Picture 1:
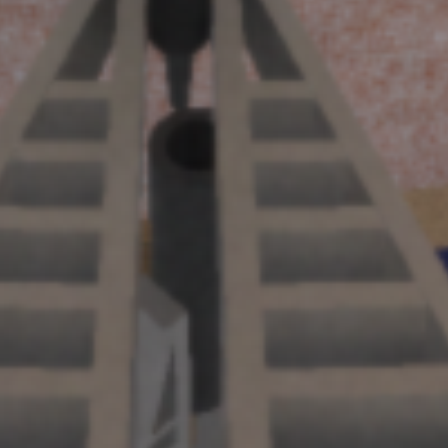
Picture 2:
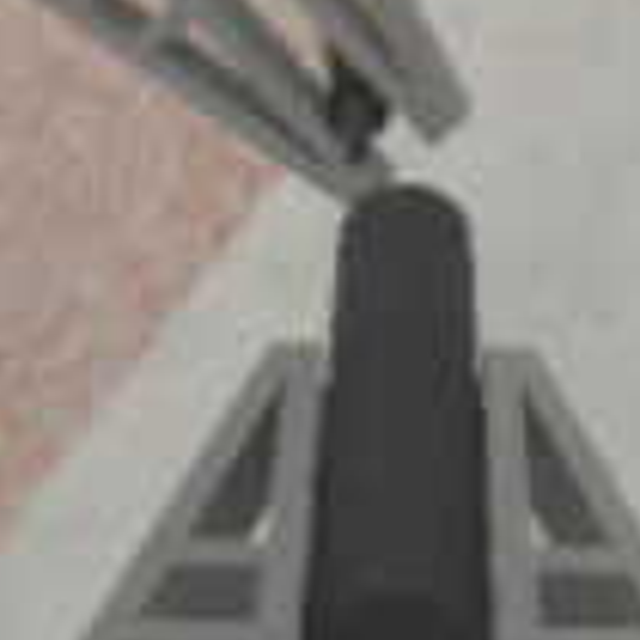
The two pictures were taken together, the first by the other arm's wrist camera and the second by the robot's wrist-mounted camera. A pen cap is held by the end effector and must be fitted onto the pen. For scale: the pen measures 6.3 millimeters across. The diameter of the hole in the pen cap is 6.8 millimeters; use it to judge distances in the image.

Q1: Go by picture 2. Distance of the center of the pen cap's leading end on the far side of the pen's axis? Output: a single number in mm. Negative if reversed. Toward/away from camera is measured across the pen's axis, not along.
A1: 1.4

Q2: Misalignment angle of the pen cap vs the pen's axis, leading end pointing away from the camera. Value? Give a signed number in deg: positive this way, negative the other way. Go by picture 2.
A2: 0.0

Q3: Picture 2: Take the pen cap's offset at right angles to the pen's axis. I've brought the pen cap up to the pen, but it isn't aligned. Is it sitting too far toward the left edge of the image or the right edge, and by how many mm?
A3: The right edge, 4.3 mm
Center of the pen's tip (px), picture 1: [179, 102]
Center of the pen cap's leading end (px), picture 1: [198, 144]
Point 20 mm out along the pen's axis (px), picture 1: [179, 222]
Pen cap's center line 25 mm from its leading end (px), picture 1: [196, 274]
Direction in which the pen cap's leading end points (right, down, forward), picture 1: [0.00, -0.71, -0.70]
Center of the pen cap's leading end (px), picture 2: [405, 241]
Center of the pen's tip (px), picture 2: [355, 158]
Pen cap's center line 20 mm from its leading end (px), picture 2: [402, 376]
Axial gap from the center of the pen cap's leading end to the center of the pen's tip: 11.8 mm
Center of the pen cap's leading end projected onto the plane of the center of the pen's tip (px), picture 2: [406, 176]
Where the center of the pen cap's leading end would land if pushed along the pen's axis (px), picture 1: [199, 69]
